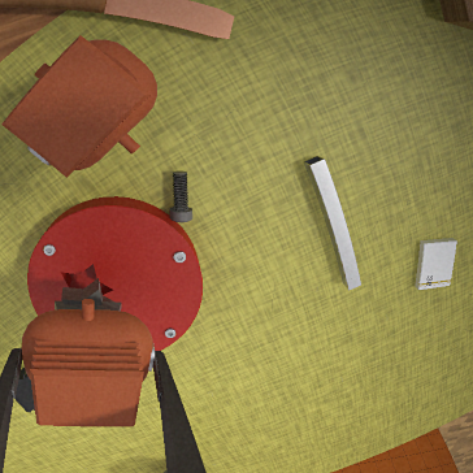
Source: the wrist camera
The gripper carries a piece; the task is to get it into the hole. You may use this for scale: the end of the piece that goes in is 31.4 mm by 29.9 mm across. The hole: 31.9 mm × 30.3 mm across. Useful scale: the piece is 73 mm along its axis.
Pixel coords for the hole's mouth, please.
(84, 288)

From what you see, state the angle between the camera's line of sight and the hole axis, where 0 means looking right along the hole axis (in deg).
31°

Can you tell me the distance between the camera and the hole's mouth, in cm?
21.2 cm

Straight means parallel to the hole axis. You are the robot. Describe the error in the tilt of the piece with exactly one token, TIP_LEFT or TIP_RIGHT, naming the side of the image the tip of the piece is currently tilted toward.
TIP_LEFT

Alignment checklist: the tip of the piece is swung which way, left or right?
left

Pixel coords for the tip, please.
(88, 302)

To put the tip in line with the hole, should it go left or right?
left

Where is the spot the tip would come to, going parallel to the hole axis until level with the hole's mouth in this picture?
(91, 289)

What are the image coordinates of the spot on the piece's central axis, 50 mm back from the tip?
(86, 363)

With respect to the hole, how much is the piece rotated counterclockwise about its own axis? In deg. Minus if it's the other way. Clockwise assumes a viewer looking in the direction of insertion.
-2

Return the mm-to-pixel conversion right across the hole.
1.8
